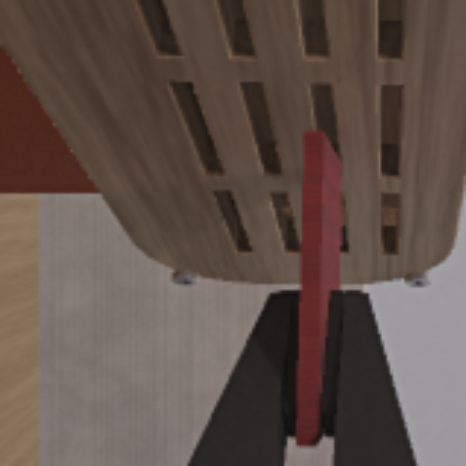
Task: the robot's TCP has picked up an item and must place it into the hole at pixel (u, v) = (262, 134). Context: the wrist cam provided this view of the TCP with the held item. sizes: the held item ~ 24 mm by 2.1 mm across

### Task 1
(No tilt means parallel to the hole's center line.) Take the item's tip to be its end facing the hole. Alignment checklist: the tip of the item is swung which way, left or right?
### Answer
left
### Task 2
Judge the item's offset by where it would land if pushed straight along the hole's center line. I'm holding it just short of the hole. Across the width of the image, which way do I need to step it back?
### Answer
To the left.
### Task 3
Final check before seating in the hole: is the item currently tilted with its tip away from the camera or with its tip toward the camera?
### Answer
It is tilted with its tip 17° toward the camera.
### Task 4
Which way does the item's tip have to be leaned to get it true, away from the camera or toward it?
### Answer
Away
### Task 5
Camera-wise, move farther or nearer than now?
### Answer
Farther
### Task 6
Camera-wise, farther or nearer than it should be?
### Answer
Nearer
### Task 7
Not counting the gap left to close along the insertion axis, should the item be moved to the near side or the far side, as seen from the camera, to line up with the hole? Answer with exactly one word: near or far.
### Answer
far
